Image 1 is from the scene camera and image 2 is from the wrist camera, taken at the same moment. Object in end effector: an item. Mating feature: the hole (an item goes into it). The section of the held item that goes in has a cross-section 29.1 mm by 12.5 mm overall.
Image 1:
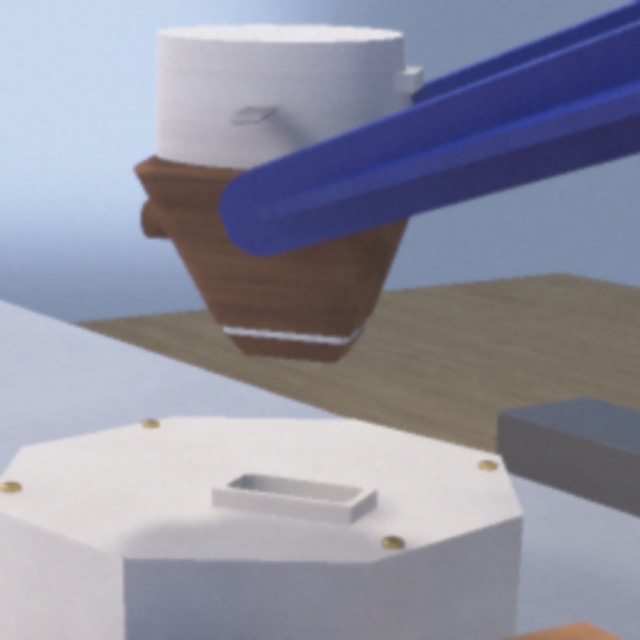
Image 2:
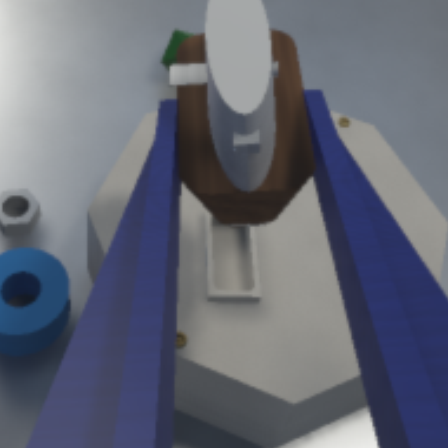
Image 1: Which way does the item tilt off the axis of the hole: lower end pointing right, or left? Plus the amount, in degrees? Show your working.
Lower end at (296, 351)
50 mm back along its center line: (281, 112)
If it were straight, that would be at (299, 106)
The difference has a component of 18.0 px left
At about 4.95 px/mm, that's 18.0 / 4.95 = 3.6 mm
Its top leans asin(3.6 / 50) = 4° that way, so its lower end points right
Answer: Right, 4 degrees
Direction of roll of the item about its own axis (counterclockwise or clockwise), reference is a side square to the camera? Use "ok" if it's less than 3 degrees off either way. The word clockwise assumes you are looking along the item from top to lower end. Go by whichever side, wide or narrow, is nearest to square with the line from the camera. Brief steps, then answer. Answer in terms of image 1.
Across its lower end, its midline runs from (248, 346) to (344, 355)
Square to the camera, that would run from (244, 354) to (348, 347)
So it's rolled about 24° clockwise
Answer: Clockwise
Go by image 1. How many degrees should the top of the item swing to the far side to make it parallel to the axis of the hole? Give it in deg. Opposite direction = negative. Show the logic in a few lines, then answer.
If it were straight, the item would be seen about 79° from end-on
It's seen about 69° from end-on
Its top leans 79 - 69 = 10° to the near side, so its lower end points to the far side
Answer: 10
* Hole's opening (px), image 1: (295, 487)
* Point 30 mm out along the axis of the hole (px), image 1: (297, 353)
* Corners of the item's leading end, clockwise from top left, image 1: (239, 354), (258, 338), (352, 347), (336, 363)
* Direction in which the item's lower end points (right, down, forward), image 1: [0.06, 0.85, 0.52]
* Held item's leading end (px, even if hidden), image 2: (245, 194)
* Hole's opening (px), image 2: (232, 250)
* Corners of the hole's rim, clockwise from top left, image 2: (210, 211), (248, 213), (255, 291), (214, 290)
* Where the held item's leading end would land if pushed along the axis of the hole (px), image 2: (231, 249)
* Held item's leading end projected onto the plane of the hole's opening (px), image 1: (294, 487)
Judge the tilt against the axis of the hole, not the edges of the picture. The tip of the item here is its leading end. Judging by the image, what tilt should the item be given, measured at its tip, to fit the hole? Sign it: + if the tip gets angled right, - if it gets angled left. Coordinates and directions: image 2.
-10°
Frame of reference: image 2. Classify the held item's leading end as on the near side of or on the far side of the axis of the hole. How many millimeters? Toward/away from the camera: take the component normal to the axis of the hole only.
Far side, 0.1 mm
